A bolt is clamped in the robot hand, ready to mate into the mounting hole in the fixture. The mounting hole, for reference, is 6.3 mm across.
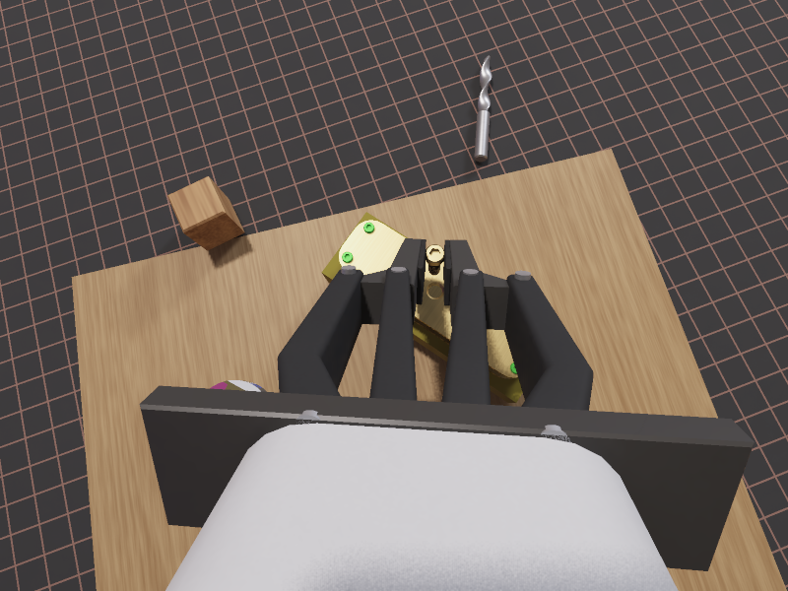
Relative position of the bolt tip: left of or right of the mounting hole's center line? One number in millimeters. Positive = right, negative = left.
-1.0

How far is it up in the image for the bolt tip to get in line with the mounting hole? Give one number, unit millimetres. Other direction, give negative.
-6.5

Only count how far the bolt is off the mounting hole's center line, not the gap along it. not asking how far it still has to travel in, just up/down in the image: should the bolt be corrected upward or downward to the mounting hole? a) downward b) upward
a

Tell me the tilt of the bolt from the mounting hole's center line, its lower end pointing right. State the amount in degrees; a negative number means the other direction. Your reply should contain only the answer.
+3

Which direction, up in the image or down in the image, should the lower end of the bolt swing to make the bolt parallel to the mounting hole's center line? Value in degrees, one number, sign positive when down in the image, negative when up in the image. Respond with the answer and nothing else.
-2
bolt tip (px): (434, 270)
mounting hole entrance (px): (435, 290)
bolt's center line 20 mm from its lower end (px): (434, 254)
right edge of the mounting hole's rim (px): (442, 290)
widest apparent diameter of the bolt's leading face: 11 px
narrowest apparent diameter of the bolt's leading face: 11 px
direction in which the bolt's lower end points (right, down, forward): [0.08, 0.25, 0.96]
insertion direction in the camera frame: [0.03, 0.23, 0.97]

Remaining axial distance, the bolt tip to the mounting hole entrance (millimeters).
Can't tell exactly from nearly end-on: about 3 to 25 mm. A side view would help.
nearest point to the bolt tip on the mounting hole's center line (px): (436, 284)
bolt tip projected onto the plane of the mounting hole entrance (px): (432, 276)
